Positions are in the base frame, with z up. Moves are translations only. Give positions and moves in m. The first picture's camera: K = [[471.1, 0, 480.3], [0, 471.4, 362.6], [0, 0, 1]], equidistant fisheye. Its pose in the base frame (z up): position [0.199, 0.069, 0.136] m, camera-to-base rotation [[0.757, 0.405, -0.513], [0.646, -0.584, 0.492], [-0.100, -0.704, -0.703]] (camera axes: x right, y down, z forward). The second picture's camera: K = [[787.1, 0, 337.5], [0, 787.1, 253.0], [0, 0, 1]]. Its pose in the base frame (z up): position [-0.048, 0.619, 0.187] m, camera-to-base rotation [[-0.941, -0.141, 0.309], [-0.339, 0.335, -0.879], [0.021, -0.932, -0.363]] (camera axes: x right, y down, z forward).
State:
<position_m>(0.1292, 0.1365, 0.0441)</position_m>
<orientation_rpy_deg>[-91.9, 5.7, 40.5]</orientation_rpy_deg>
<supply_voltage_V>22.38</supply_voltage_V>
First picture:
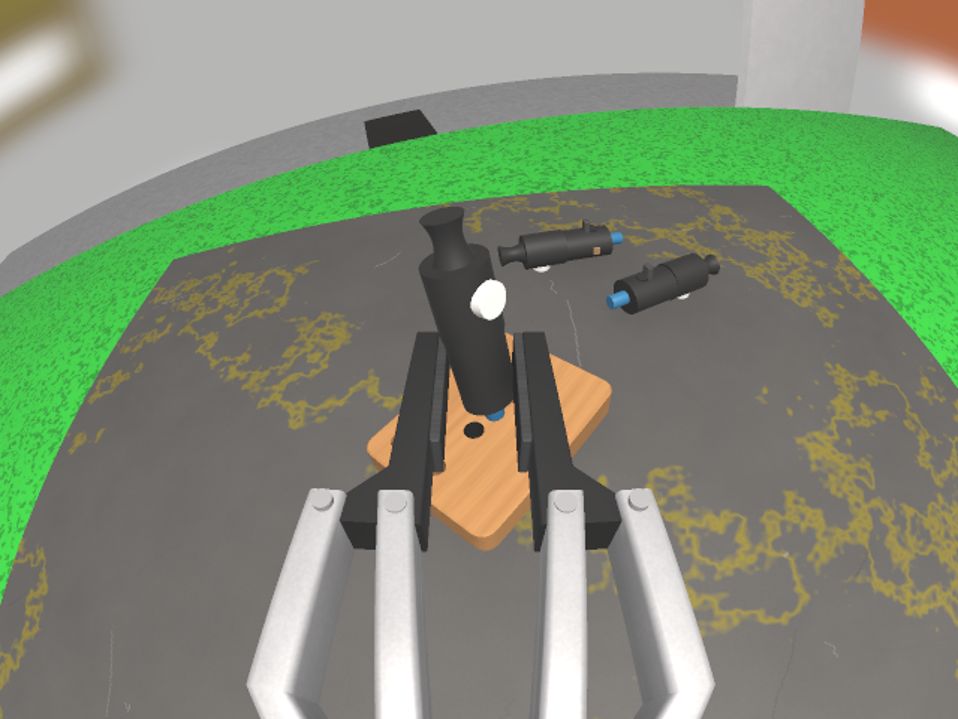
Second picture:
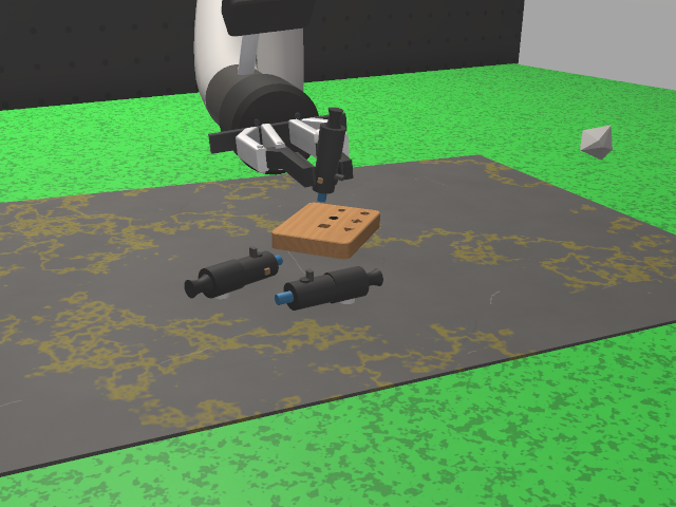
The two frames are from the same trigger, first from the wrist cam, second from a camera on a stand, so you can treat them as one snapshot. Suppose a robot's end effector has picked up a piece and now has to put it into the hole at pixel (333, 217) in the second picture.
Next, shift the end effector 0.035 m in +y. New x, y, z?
(0.1292, 0.1715, 0.0441)
